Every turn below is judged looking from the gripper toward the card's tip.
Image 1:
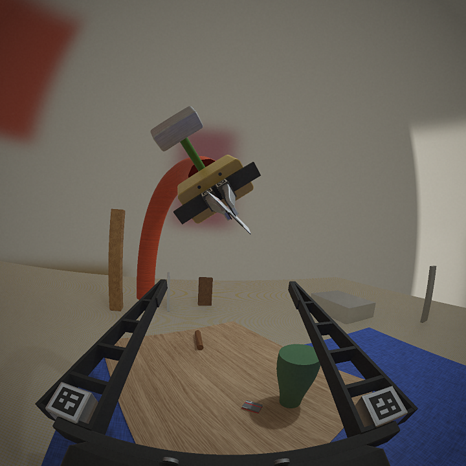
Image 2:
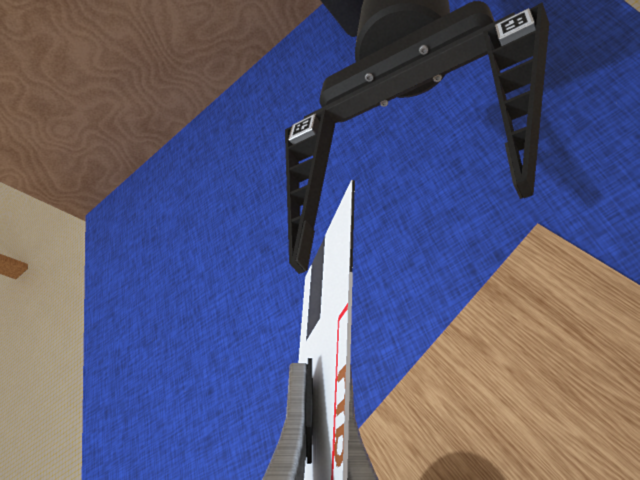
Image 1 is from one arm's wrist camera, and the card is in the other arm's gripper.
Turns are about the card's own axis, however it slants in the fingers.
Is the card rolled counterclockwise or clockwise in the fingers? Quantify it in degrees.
Clockwise, 14 degrees

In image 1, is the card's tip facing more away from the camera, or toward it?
Toward

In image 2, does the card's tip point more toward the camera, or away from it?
Away
